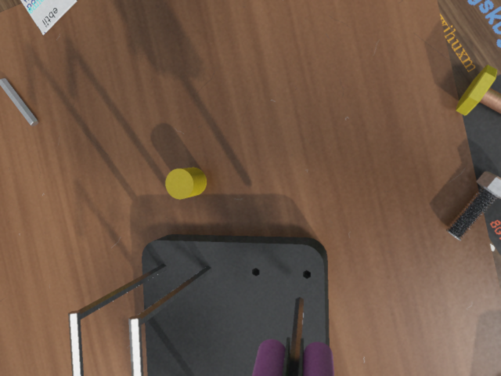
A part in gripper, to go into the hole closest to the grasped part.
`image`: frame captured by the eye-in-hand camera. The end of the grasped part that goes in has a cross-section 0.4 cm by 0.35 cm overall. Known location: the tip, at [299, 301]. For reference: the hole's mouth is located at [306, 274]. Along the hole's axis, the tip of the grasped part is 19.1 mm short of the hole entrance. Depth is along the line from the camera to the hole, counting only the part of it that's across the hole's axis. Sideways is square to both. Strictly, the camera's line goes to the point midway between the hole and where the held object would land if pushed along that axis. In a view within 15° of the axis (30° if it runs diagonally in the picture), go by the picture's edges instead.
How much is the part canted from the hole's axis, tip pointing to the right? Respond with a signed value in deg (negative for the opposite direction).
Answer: -8.8
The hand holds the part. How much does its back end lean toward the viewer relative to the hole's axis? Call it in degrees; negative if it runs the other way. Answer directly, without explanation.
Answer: -1.3
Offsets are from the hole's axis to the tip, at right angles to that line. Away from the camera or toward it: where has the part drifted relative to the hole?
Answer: Away from it
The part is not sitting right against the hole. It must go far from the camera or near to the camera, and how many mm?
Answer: Near to the camera, by 5.5 mm.
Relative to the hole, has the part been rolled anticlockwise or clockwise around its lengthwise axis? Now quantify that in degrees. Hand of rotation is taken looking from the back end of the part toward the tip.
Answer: Hard to tell from this view: somewhere between 19.0° clockwise and 10.0° anticlockwise. A closer look or another angle would help.
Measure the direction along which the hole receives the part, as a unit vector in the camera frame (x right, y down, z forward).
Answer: [0.27, -0.07, 0.96]
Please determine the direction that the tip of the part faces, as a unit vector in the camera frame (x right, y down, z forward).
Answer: [0.14, -0.16, 0.98]
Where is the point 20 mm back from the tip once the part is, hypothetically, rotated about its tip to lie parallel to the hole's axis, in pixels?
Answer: [291, 319]
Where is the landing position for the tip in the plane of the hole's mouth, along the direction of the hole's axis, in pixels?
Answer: [306, 287]
